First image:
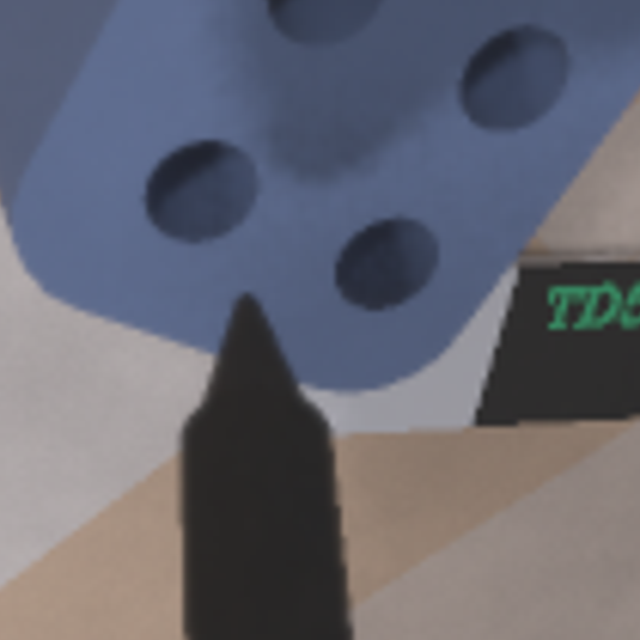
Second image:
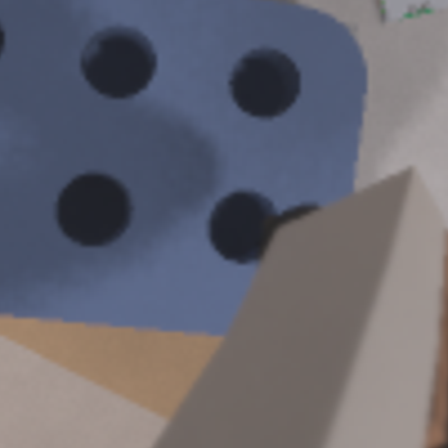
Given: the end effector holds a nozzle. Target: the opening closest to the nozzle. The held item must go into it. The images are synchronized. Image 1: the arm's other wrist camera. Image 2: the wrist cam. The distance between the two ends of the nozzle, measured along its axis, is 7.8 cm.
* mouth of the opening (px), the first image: (202,192)
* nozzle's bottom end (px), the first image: (246,302)
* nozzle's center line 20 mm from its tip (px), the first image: (257,458)
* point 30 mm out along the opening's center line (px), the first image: (291,390)
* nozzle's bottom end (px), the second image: (268,223)
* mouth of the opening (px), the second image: (244,226)
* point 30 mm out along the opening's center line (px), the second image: (273,232)
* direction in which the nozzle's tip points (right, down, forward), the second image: [-0.42, -0.06, 0.91]
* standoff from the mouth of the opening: 15.3 mm
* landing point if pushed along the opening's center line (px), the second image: (254,221)
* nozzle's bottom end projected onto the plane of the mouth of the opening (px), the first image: (203,207)
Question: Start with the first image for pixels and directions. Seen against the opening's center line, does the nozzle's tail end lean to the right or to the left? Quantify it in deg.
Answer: 13° left
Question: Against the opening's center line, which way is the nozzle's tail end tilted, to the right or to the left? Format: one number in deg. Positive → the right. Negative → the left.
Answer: -13
